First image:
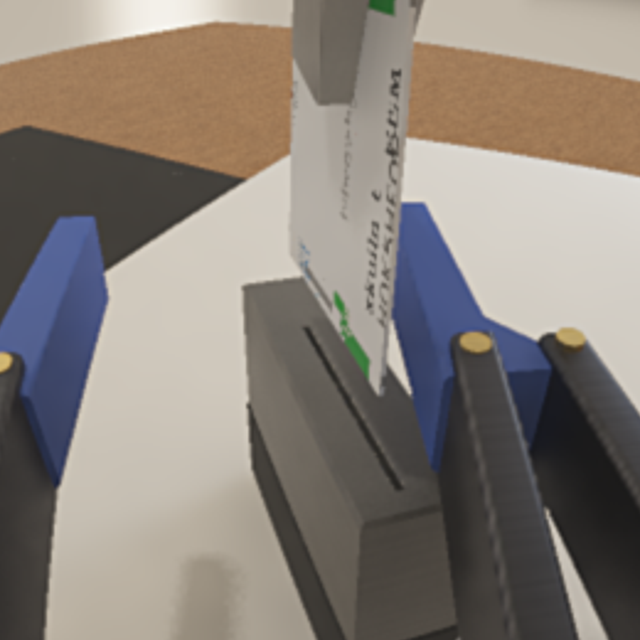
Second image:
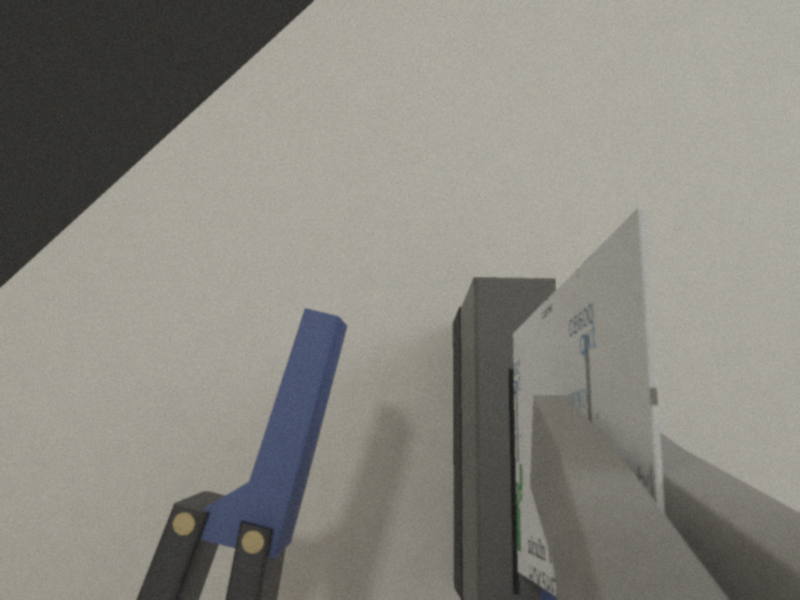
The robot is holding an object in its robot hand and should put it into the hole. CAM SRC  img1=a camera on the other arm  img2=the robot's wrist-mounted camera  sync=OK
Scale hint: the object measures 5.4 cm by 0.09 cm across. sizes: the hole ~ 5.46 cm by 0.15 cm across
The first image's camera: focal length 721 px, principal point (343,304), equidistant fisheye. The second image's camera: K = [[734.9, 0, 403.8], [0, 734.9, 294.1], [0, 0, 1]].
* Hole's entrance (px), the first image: (346,396)
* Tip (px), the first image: (328,314)
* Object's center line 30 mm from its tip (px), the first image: (335,162)
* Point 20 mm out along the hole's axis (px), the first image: (348,305)
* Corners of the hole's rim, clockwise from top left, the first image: (303,328), (310,327), (403,484), (394,486)
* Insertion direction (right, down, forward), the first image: [-0.02, 0.87, 0.49]
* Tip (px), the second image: (517,448)
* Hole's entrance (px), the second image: (513,478)
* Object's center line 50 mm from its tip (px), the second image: (574,437)
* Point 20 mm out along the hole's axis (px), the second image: (528,477)
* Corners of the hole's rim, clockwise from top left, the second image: (508,372), (514,372), (519,591), (513,591)
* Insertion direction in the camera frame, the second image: [-0.02, 0.25, 0.97]
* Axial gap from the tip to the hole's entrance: 14.8 mm
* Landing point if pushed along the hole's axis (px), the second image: (507,450)
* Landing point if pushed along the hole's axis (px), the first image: (328,378)
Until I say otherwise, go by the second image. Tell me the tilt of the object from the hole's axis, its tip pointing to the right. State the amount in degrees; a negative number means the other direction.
-1
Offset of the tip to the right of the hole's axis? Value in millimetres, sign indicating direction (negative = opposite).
-1.4
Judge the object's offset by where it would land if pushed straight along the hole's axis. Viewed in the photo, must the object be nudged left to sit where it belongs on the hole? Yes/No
No
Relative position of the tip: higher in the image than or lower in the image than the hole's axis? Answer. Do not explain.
Higher
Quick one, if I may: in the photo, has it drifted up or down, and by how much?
Up, 6.7 mm
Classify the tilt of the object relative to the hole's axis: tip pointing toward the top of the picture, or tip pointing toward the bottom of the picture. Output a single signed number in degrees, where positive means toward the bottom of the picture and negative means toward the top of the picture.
0
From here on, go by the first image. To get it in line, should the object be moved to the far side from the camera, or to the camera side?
To the camera side, 5.8 mm.
